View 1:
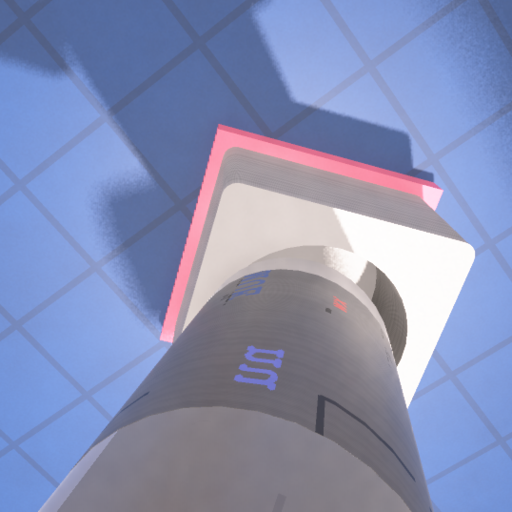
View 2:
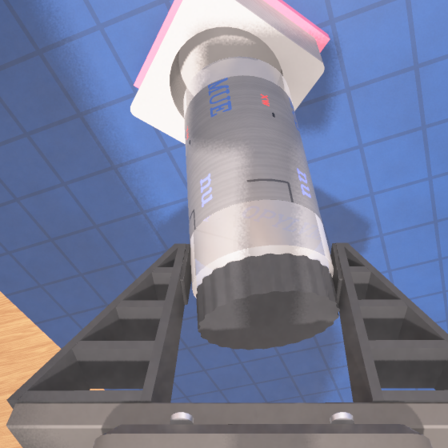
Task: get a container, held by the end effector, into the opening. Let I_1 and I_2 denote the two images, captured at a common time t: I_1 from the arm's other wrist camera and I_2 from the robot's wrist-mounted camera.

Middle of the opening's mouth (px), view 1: (308, 336)
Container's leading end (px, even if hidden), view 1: (291, 349)
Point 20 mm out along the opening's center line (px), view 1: (321, 389)
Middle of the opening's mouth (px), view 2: (226, 87)
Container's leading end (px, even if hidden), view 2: (236, 101)
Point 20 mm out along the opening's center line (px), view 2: (224, 106)
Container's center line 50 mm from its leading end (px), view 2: (249, 188)
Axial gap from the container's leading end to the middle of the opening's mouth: 8 mm
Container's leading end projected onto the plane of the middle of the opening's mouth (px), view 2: (237, 94)
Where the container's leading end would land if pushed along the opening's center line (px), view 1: (288, 331)

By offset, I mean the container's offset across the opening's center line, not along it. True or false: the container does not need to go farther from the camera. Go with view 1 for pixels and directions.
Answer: False

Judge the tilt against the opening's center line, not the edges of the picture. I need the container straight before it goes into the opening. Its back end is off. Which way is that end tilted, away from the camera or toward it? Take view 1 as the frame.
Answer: Toward the camera.

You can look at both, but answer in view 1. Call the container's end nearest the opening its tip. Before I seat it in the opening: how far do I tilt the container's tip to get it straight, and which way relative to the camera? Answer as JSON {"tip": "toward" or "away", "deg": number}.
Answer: {"tip": "toward", "deg": 15.5}

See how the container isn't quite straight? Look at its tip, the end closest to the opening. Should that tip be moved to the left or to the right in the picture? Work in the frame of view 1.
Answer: Left

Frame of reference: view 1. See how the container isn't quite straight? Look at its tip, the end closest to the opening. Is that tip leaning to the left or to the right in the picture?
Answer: Right

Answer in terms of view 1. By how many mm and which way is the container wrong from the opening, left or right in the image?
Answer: 5 mm left

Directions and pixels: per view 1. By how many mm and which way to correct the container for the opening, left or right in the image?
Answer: 5 mm right

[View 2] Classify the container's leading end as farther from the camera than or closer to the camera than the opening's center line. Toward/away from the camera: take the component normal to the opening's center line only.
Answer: Farther
